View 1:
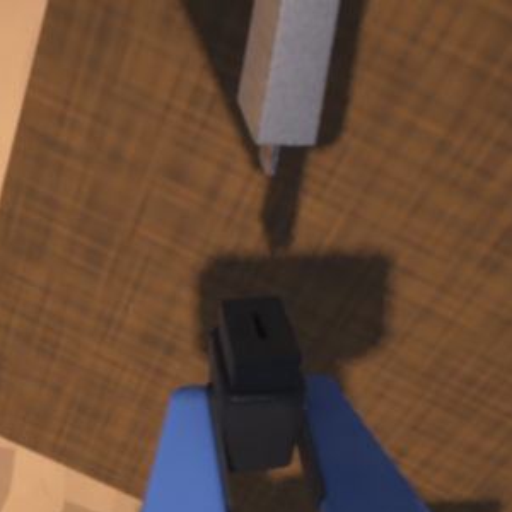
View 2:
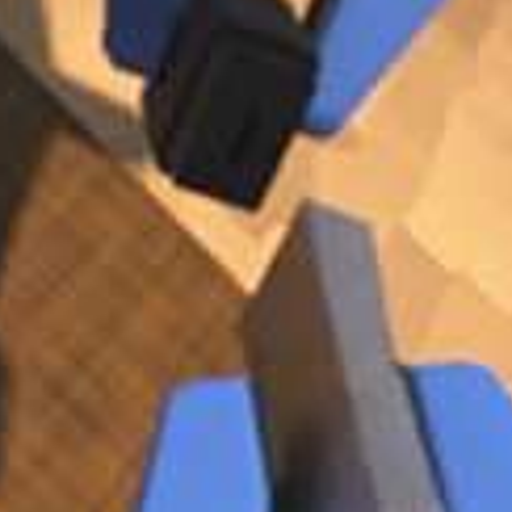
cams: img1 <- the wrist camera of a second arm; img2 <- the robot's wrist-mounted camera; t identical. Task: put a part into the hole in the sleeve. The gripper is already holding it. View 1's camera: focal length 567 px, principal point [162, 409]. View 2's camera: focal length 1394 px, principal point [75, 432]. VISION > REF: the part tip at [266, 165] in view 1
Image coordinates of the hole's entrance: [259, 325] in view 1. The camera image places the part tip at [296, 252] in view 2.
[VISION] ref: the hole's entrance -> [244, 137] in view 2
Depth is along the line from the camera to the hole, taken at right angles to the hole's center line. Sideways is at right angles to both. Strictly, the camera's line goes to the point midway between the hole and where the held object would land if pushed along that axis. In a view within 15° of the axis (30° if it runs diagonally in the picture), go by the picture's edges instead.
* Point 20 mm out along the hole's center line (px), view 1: [272, 201]
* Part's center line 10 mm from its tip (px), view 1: [282, 72]
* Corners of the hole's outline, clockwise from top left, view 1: [251, 313], [259, 312], [268, 338], [259, 339]
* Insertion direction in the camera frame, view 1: [0.04, 0.68, 0.73]
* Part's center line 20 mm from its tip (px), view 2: [323, 366]
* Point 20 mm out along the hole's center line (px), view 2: [276, 223]
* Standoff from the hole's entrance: 25 mm
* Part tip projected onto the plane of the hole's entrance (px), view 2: [254, 143]
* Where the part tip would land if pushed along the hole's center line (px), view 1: [251, 325]
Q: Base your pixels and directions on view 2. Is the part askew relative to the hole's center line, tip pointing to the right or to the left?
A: Right
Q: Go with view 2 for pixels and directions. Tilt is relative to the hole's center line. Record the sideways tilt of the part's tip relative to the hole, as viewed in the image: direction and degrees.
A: Right, 3°
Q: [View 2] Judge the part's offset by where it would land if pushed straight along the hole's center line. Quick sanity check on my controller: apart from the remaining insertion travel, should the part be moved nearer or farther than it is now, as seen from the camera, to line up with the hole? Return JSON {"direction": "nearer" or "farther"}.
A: {"direction": "nearer"}
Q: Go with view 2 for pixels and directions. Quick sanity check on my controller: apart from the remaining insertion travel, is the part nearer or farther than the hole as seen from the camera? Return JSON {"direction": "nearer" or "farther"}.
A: {"direction": "farther"}
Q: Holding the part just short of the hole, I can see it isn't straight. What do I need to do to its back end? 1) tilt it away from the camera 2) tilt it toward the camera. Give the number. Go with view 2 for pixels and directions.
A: 1
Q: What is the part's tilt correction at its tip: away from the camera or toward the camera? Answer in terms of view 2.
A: The tip needs 3° toward the camera.
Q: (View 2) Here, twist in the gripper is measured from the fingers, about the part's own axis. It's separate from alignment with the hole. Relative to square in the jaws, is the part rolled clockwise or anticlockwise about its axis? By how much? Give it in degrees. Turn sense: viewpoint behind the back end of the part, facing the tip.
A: 25° clockwise
